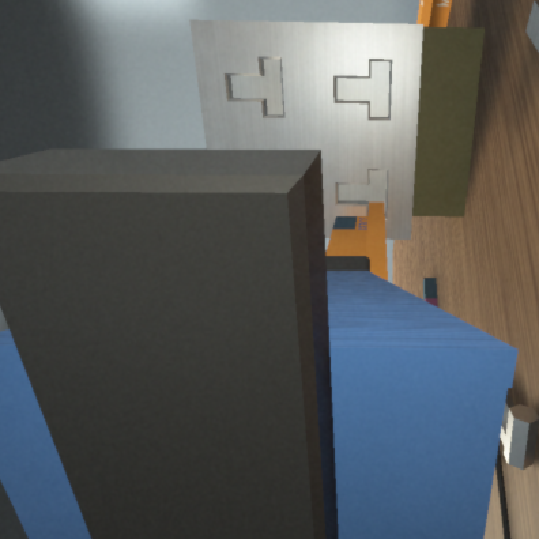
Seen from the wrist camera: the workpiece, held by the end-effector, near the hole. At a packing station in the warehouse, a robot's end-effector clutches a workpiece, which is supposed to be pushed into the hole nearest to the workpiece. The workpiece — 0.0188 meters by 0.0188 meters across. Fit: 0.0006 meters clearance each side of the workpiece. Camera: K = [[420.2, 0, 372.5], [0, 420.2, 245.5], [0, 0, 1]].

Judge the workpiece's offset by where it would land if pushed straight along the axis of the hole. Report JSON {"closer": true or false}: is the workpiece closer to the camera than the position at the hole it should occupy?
{"closer": false}
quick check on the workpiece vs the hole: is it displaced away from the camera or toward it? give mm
away from the camera, 9.6 mm
